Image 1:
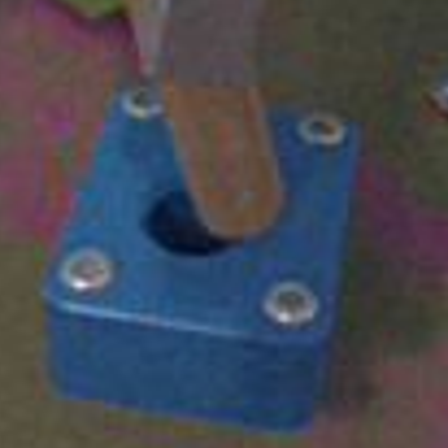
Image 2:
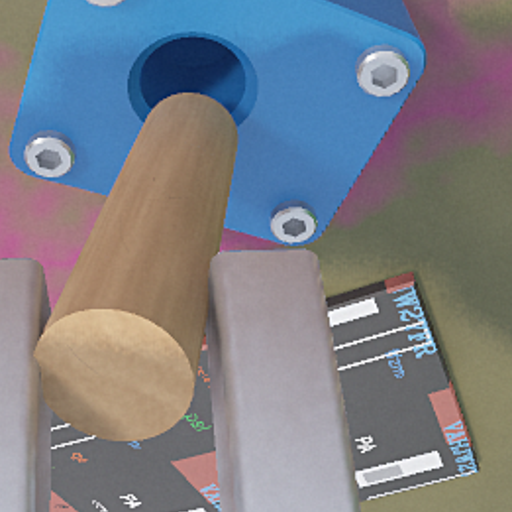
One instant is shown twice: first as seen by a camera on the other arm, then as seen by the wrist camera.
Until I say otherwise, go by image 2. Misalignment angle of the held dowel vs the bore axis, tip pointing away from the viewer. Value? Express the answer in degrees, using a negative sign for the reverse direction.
15
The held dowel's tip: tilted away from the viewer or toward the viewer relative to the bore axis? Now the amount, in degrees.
away, 15°
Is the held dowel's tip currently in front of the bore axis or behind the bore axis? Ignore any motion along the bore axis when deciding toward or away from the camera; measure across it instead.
behind
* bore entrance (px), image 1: (195, 214)
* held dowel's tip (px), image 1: (239, 201)
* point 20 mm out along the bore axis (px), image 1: (202, 102)
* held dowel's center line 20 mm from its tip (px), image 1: (212, 106)
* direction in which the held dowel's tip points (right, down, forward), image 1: [0.12, 0.59, 0.80]
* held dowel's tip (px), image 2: (190, 138)
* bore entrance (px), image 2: (192, 89)
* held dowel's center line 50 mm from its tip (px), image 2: (112, 378)
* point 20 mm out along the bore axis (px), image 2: (193, 191)
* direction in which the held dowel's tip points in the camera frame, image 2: [0.17, -0.56, 0.81]
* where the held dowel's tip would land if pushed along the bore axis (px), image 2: (190, 128)
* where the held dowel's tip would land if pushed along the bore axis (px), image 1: (238, 212)
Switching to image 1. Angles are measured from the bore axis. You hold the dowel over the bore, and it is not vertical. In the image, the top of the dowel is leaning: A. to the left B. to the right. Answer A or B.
A
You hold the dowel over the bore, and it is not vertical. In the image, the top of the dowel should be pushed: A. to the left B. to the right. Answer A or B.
B
